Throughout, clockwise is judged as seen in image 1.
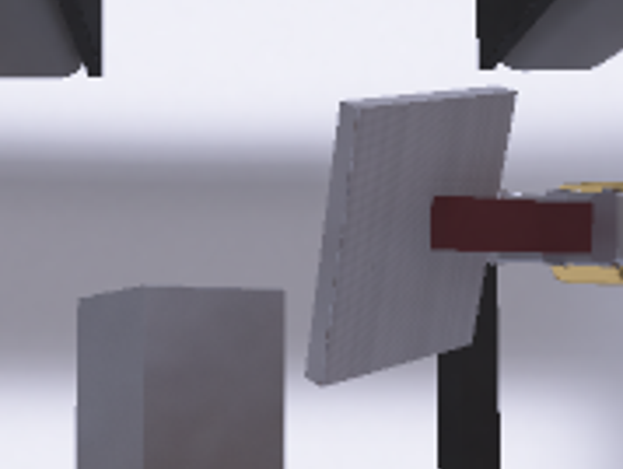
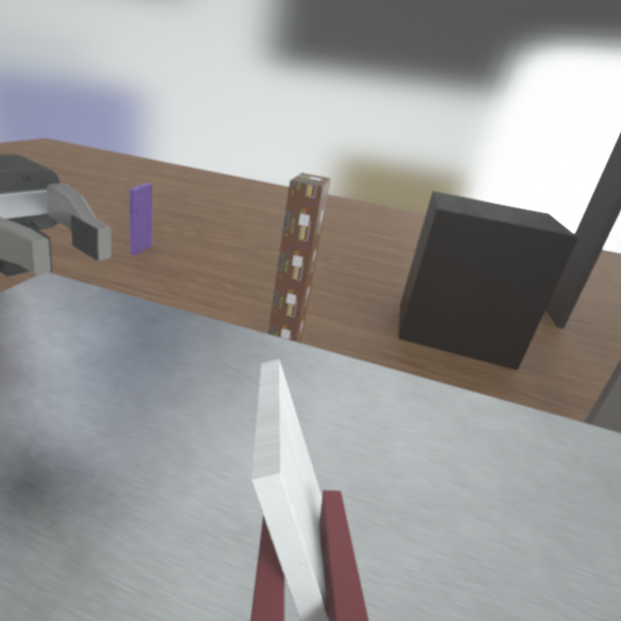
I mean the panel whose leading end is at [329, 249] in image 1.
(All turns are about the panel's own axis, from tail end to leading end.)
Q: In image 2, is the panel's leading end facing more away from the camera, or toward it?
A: Away
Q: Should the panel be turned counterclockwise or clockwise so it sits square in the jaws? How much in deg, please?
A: Counterclockwise, 19°
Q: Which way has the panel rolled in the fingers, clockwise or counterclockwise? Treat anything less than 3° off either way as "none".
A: Clockwise
